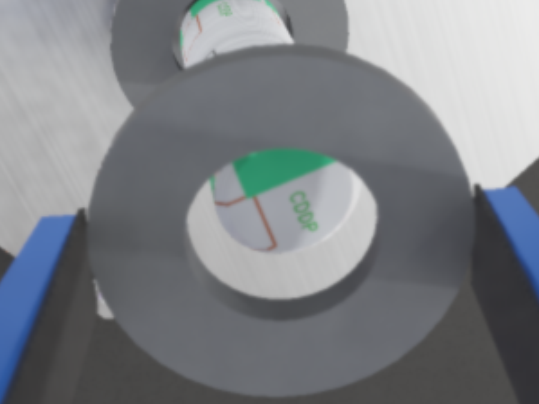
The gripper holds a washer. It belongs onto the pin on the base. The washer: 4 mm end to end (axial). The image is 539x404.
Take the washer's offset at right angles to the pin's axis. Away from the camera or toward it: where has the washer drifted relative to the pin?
Toward it
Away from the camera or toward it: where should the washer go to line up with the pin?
Away from it
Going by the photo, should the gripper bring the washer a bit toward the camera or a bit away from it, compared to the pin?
A bit away from the camera, 2 mm.
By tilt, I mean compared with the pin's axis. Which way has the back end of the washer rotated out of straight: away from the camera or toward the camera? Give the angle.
Toward the camera, 6°
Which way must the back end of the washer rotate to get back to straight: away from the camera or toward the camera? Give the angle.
Away from the camera, 6°
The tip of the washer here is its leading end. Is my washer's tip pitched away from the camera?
Yes.
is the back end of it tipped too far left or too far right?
left
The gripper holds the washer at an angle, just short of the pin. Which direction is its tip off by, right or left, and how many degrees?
Right, 8 degrees
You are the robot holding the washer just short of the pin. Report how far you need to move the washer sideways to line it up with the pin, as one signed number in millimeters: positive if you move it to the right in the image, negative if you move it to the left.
+2 mm
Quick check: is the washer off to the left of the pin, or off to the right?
It's off to the left.
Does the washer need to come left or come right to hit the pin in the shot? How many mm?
Right, 2 mm
